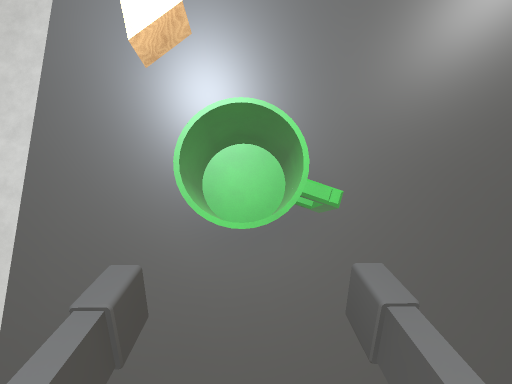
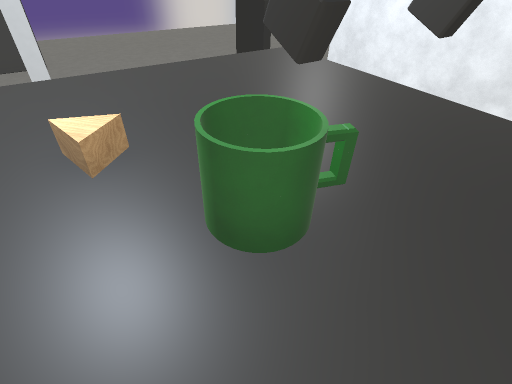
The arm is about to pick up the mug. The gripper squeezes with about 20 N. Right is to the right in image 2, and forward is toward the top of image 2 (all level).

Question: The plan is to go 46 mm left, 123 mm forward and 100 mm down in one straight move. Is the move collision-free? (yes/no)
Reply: no
